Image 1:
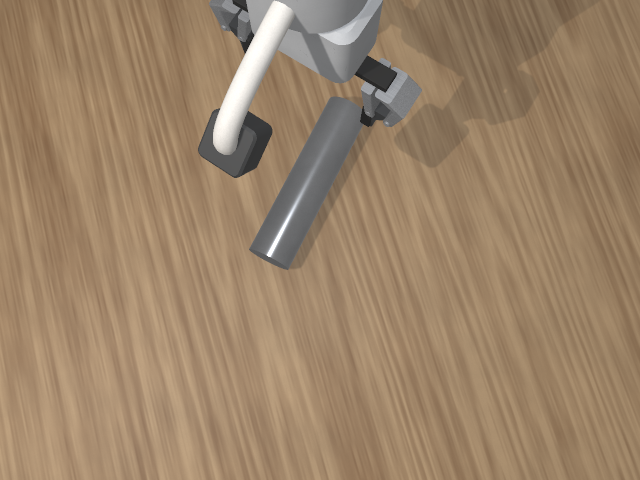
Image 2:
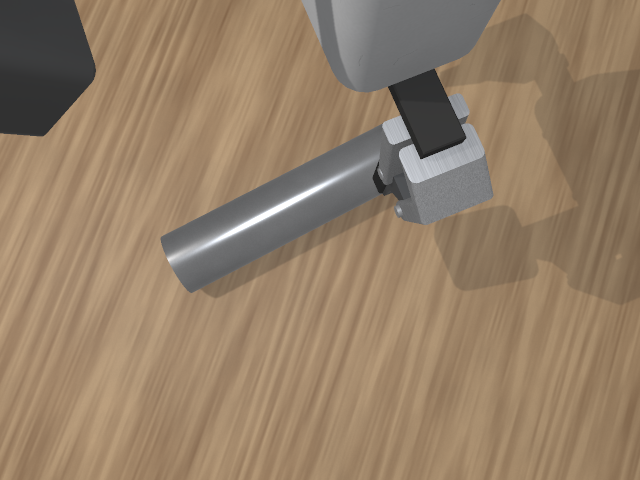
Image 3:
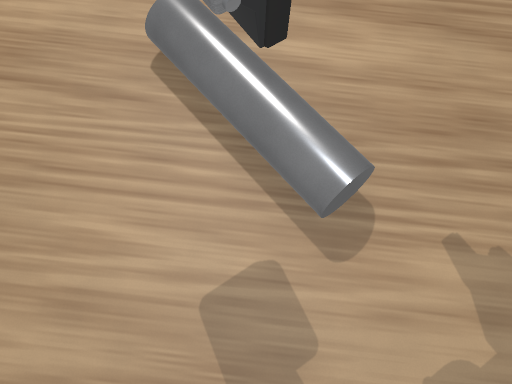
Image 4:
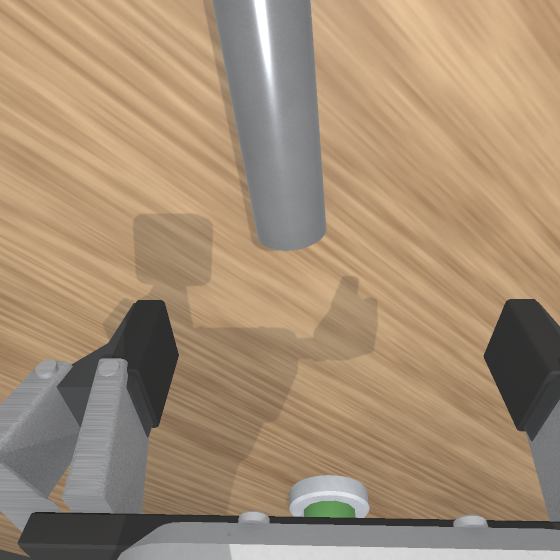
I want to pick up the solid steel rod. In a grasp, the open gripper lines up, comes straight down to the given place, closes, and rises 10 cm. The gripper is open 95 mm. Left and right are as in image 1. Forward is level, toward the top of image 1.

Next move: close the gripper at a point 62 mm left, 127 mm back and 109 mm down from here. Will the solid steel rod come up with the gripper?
No.
